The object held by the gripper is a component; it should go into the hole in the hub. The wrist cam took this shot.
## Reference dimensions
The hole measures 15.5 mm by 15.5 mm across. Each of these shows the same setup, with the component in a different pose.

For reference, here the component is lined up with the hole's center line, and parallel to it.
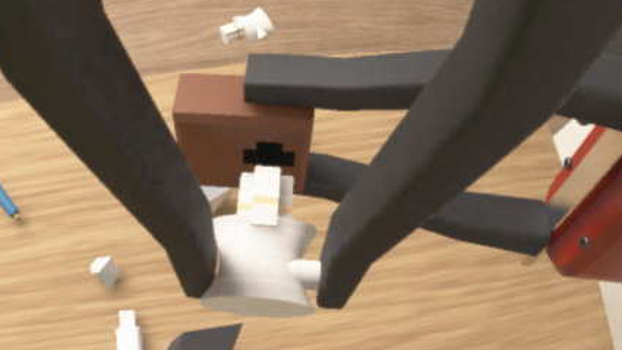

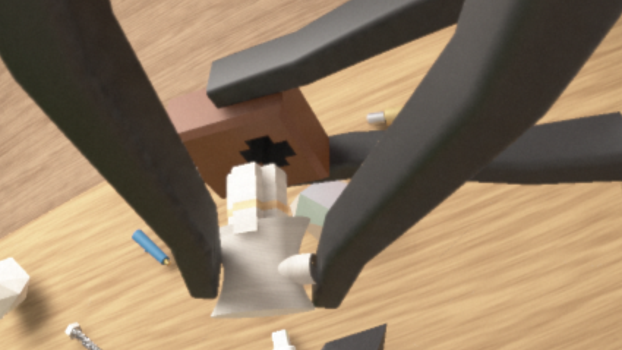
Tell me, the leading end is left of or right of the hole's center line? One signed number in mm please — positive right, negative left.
-2.7
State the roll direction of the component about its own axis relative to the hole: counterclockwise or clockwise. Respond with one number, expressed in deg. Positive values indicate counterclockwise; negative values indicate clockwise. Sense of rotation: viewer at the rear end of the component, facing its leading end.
2
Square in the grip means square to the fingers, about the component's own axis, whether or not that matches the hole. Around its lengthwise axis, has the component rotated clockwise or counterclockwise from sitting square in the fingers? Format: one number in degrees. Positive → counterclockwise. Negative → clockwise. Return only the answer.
28
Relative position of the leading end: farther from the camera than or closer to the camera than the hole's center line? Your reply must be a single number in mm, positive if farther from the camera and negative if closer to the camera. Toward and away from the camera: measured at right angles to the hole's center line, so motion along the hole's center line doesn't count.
-4.5

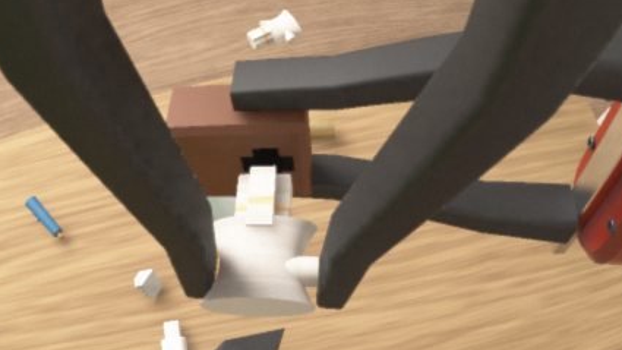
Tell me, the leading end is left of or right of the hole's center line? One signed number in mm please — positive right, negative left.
-0.1
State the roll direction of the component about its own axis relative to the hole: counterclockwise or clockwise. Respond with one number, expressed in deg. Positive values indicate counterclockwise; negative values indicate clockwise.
0
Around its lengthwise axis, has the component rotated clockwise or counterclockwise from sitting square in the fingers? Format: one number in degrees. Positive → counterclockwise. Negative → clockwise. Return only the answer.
8
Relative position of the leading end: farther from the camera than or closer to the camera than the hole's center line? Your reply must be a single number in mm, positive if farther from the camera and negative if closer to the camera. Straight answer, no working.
-0.2

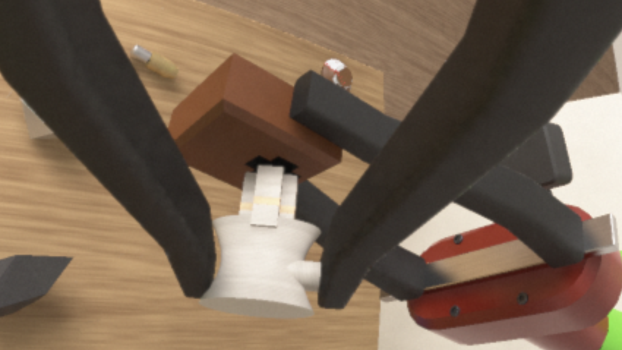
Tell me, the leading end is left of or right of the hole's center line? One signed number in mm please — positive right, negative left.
0.1
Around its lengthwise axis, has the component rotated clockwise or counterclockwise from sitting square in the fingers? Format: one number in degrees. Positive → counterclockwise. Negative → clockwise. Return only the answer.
4
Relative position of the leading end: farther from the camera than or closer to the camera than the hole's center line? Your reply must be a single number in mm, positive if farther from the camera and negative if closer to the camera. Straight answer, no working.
-0.1

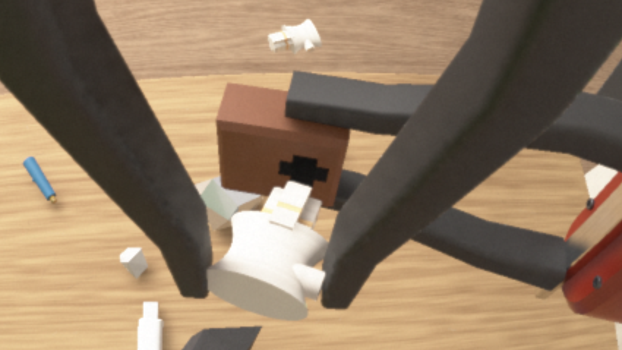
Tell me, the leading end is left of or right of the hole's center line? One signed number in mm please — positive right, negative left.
-0.3
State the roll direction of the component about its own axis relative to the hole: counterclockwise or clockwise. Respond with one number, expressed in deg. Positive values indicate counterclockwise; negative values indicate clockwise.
0
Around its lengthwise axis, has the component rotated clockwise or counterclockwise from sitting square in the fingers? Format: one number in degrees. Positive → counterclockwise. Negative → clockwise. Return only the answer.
-3
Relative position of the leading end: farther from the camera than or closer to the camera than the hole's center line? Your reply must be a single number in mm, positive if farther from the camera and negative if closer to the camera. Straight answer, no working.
0.0
